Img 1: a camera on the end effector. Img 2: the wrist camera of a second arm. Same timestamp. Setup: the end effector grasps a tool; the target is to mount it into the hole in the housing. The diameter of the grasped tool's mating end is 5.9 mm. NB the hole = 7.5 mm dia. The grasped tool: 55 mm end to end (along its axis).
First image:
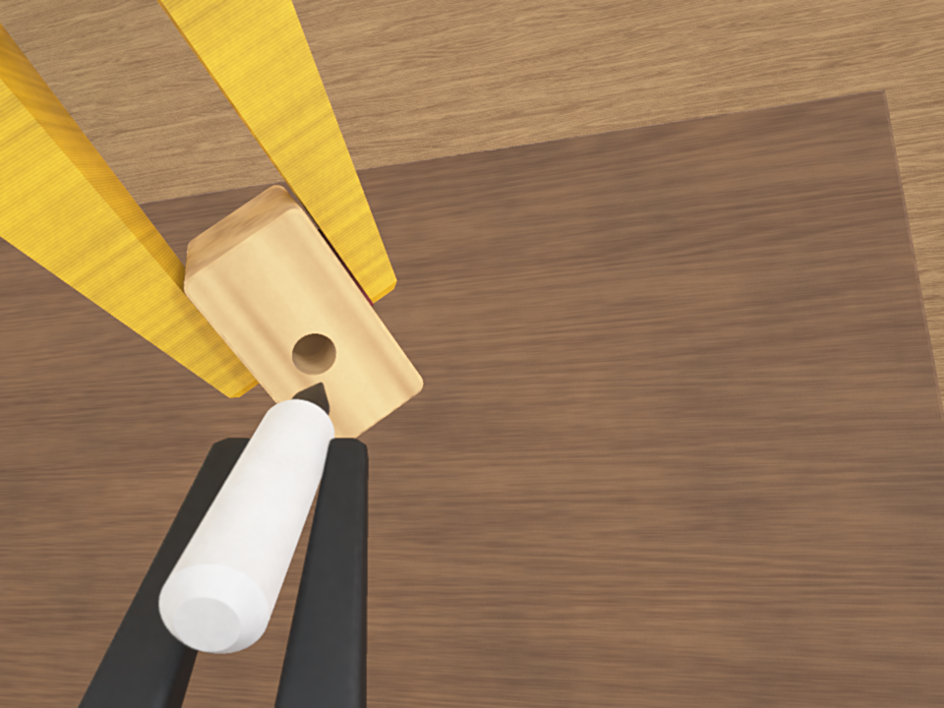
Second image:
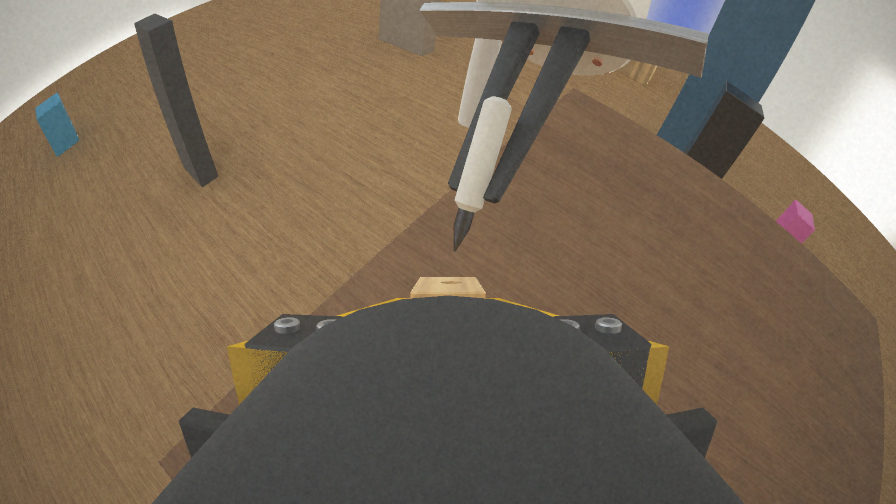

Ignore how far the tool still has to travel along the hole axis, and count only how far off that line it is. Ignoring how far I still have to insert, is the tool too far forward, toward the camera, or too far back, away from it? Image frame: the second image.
It's too far back.
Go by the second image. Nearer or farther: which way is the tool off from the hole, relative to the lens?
Farther
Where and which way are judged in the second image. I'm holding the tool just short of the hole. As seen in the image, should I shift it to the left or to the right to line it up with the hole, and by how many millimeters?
To the left, 1 mm
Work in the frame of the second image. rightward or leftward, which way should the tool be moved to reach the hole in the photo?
leftward
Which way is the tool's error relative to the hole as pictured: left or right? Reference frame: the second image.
Right
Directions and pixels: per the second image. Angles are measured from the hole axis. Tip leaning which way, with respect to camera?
Away from the camera.
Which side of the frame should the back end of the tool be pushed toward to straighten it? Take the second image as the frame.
Left
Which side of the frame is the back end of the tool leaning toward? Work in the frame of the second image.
Right
